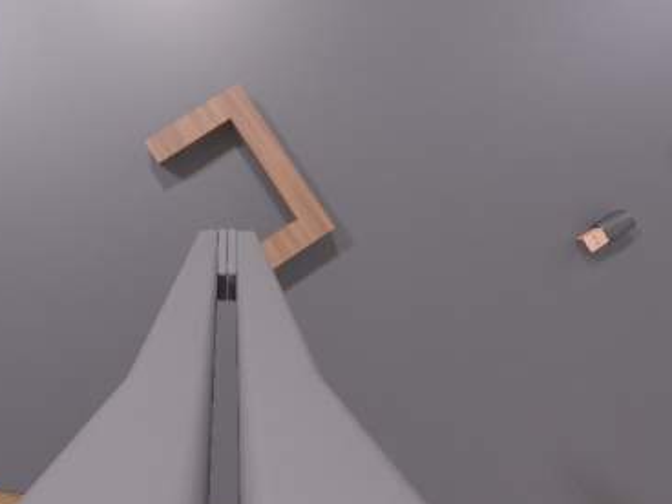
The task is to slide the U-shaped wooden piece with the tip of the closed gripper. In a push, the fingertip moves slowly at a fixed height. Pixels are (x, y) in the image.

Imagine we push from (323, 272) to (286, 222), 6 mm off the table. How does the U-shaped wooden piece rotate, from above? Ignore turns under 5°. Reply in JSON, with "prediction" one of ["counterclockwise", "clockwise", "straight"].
{"prediction": "straight"}
